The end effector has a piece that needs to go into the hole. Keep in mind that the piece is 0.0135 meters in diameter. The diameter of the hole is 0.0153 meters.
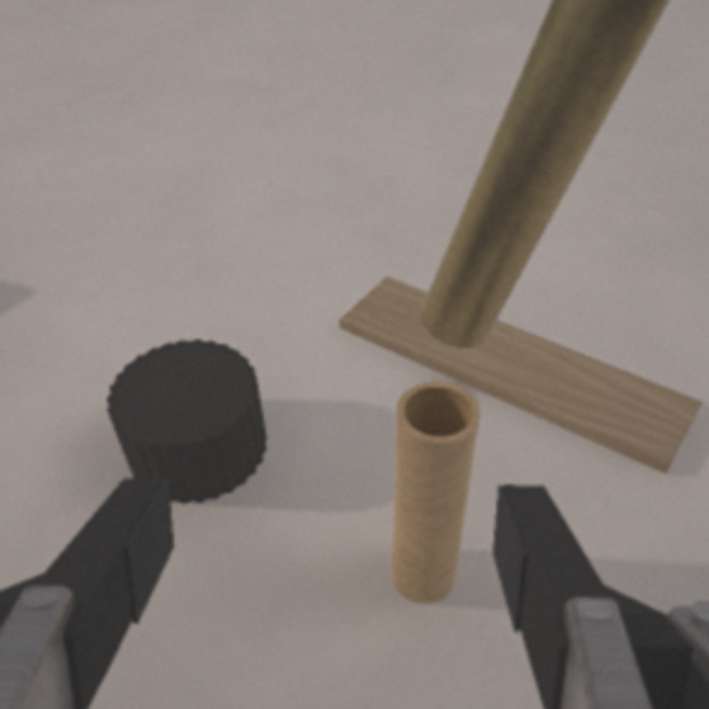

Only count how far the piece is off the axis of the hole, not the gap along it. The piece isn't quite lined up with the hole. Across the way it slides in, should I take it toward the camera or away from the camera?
away

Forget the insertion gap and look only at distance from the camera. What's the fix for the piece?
Move it away from the camera.

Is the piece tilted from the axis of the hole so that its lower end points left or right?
left

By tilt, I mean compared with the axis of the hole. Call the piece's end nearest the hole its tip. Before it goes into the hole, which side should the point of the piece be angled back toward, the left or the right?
It should be angled back toward the right.

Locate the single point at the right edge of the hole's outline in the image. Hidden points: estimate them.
(472, 414)

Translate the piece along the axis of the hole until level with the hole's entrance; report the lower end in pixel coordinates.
(443, 431)

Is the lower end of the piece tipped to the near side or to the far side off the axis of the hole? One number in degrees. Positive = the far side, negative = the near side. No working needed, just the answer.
+2

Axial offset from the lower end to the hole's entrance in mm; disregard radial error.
31.3 mm

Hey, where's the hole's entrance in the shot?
(438, 410)

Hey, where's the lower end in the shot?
(454, 321)

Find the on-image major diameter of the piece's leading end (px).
72 px

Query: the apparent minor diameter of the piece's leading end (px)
47 px
